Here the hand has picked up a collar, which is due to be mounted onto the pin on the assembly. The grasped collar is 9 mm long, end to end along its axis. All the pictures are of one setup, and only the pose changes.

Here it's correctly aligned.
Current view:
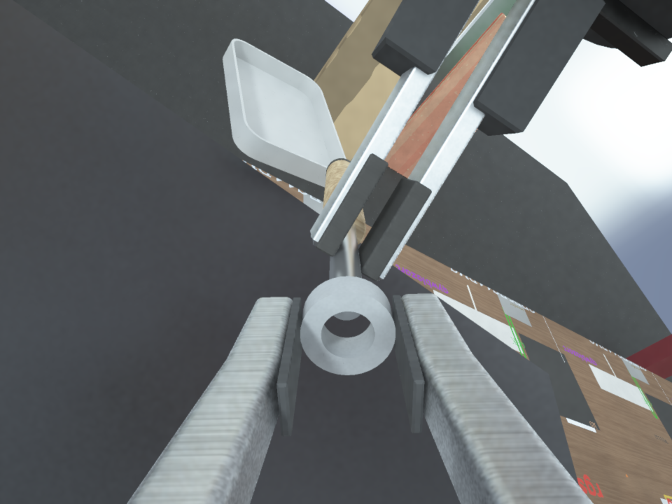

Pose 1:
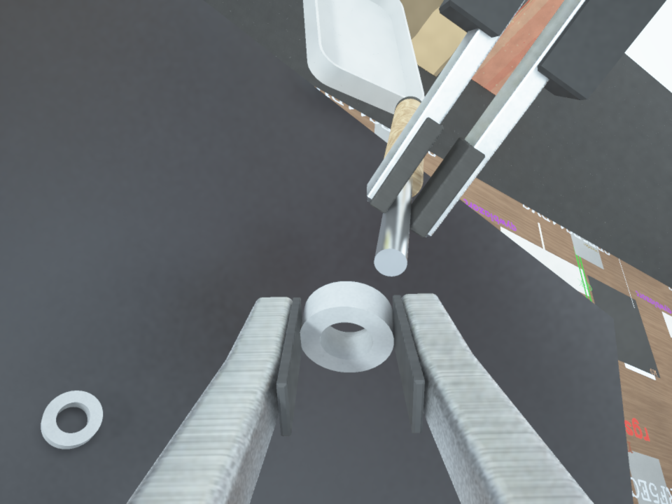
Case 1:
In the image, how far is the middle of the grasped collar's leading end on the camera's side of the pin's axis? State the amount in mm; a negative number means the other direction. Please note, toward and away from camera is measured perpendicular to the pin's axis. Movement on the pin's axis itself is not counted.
-1.0

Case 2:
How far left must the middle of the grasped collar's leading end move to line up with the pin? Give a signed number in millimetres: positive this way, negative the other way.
-8.3

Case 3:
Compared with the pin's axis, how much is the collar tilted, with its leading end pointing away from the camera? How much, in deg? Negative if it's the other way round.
-4
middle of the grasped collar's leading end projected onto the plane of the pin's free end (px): (360, 260)

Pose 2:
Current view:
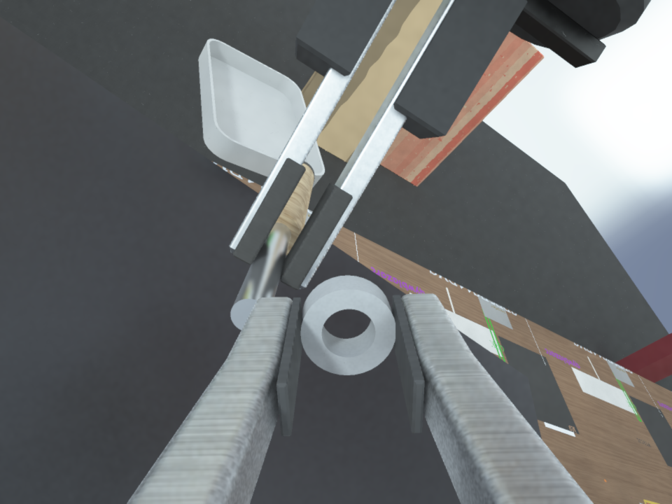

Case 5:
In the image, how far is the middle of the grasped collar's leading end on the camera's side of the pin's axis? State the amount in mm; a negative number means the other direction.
4.2

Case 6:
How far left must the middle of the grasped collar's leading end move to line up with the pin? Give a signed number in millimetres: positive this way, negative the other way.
22.9

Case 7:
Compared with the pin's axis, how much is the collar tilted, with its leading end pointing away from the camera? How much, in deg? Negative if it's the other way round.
4
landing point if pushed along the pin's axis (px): (346, 314)

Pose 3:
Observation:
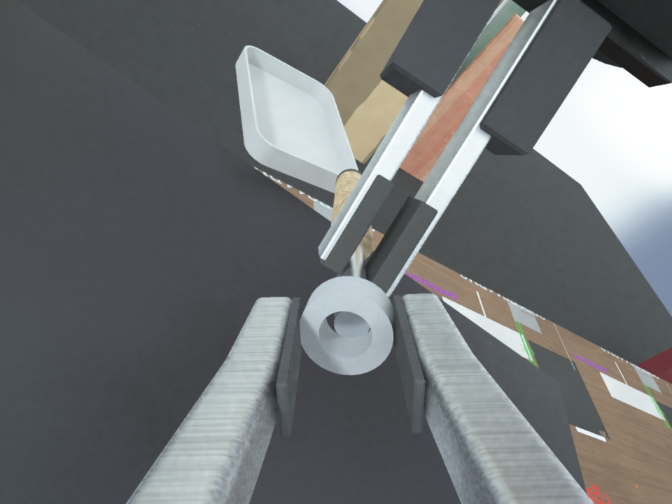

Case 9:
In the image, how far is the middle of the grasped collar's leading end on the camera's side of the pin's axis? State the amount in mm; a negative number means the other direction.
6.2

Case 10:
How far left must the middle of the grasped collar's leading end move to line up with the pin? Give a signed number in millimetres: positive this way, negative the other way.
-0.5
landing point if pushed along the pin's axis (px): (350, 303)

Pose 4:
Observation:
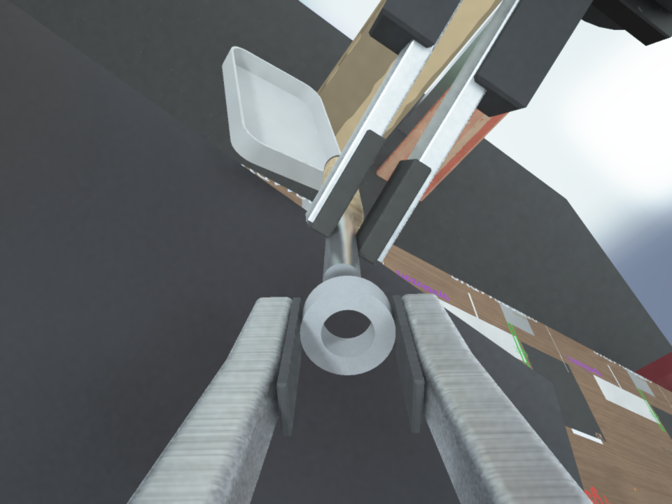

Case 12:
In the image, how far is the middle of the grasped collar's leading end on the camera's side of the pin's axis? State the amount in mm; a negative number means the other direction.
-8.2

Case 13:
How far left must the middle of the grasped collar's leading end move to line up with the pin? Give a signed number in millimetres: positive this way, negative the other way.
0.9

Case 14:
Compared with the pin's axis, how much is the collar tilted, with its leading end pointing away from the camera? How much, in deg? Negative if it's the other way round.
0
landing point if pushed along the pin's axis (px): (346, 312)

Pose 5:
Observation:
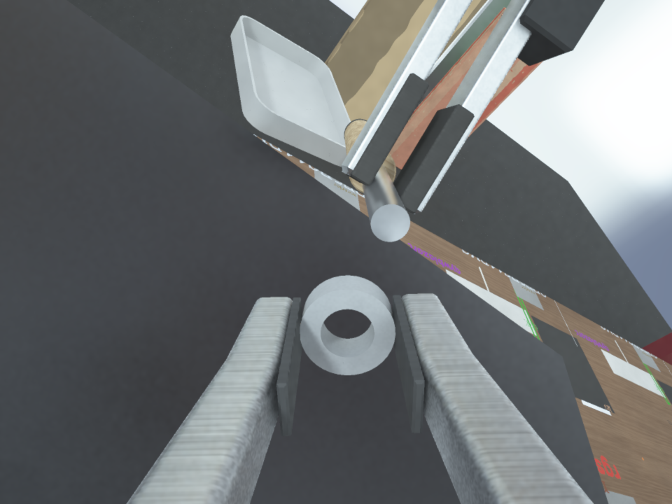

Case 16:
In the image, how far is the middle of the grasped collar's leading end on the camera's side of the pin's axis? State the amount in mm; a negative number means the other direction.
-19.5

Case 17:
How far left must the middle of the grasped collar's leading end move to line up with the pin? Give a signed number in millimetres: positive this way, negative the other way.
-13.4

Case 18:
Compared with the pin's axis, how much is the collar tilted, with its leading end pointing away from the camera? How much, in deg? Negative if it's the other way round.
3
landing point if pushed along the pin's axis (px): (347, 305)

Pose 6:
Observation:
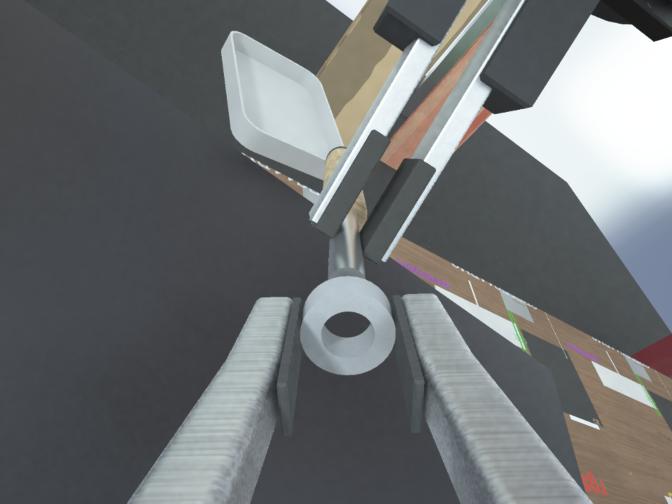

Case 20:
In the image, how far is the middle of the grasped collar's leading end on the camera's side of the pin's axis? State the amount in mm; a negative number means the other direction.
-7.1

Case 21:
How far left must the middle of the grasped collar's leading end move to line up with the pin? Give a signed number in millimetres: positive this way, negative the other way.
-0.3

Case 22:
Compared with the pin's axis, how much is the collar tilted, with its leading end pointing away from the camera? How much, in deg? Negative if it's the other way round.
0
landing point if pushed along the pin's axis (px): (346, 311)
